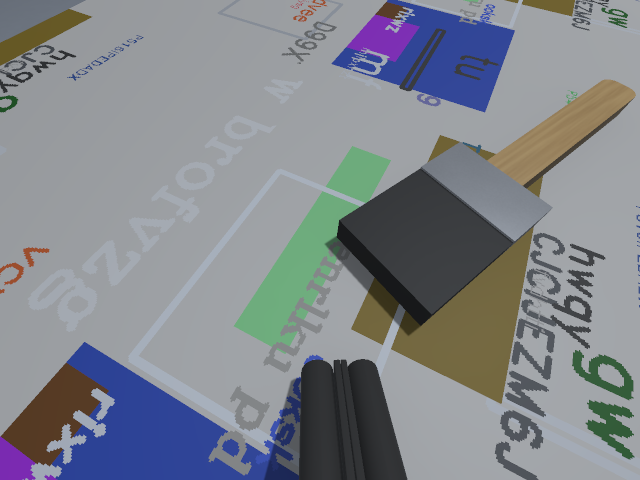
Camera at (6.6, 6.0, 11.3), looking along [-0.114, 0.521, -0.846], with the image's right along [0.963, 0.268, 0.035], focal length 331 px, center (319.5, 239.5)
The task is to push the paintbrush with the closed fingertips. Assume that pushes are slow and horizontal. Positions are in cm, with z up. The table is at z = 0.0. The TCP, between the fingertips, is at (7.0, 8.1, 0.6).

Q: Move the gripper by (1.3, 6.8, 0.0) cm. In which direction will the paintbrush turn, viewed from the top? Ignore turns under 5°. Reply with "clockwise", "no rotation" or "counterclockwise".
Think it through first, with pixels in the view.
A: The push goes from (339, 376) to (408, 213).
In the view, it goes mostly up.
The center of mass is at (497, 182).
The push's line passes left of the center of mass.
Pushing up, left of the center of mass, turns it clockwise.
Answer: clockwise

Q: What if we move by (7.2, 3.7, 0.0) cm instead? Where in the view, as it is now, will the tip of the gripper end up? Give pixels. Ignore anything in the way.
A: (573, 327)
